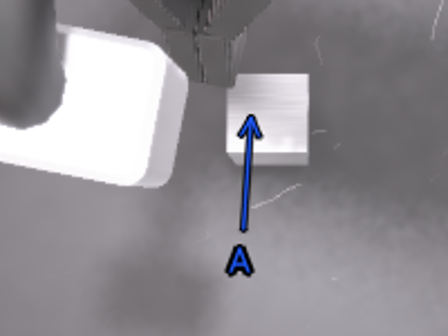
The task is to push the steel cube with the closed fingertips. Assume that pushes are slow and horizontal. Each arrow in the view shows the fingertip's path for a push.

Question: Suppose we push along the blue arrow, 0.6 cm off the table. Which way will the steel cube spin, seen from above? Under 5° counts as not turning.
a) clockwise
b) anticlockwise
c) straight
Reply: a
